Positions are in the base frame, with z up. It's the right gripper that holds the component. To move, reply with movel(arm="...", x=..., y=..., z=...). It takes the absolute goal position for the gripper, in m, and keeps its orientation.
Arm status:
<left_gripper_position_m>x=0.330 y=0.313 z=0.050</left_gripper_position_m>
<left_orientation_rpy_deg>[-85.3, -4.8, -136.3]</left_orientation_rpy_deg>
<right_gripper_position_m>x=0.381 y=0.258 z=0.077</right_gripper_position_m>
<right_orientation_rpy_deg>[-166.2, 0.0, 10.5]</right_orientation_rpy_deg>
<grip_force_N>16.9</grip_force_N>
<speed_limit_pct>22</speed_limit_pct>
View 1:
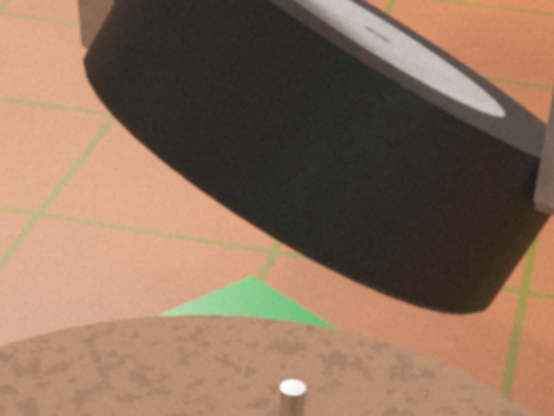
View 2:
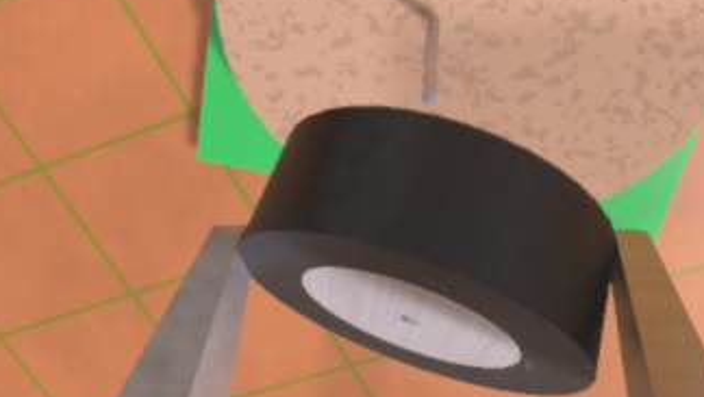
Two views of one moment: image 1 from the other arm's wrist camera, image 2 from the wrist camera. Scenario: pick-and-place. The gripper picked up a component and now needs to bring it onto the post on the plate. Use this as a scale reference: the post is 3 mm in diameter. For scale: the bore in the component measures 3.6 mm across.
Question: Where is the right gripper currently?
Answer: x=0.381 y=0.258 z=0.077
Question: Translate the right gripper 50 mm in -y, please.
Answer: movel(arm="right", x=0.381, y=0.208, z=0.077)
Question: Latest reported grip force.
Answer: 16.9 N
